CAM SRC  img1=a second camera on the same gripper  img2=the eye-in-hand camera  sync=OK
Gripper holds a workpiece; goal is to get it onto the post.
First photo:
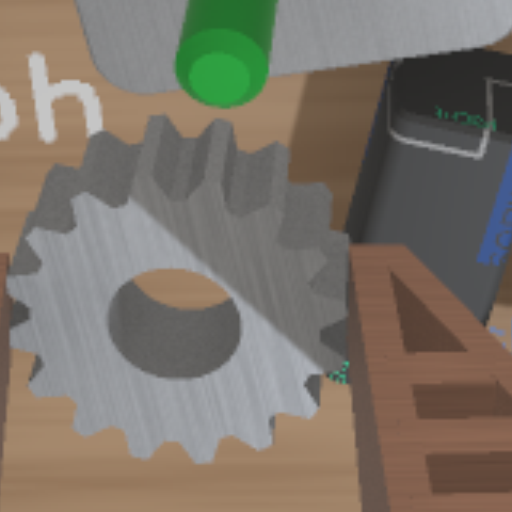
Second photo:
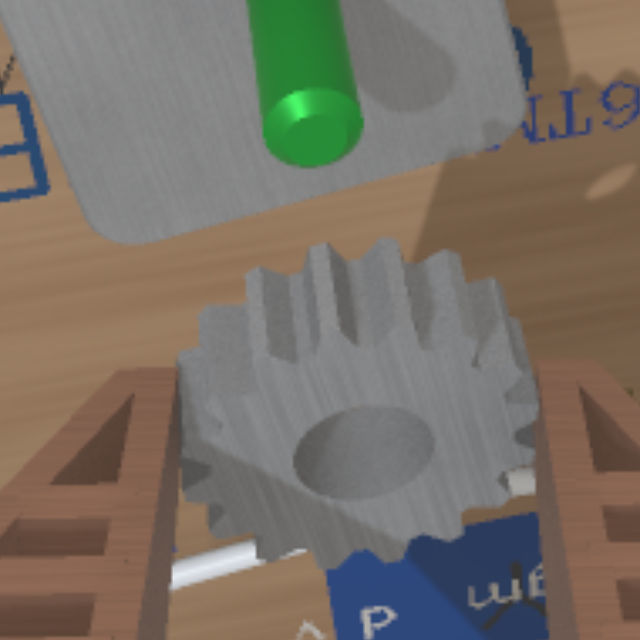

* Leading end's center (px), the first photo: [187, 256]
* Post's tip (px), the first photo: [219, 78]
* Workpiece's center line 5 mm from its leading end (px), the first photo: [180, 292]
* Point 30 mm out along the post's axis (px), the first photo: [184, 277]
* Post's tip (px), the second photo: [315, 140]
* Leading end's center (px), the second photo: [350, 363]
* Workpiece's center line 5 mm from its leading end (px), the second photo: [357, 412]
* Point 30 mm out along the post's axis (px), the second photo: [352, 375]
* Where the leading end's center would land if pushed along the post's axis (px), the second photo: [315, 146]
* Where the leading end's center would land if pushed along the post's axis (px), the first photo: [219, 72]
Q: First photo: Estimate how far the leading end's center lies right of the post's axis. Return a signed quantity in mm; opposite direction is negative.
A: -0.1
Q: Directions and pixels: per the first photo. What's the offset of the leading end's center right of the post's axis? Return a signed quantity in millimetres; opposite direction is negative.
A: -0.1
